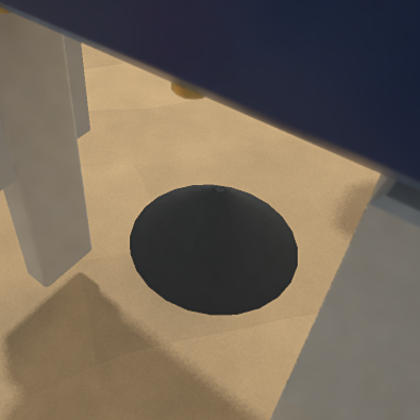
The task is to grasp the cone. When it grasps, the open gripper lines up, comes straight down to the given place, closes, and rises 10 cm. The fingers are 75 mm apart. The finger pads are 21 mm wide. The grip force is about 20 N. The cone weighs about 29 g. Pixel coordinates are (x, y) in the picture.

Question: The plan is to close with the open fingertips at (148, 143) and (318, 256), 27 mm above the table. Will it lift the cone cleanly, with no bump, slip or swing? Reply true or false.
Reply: false
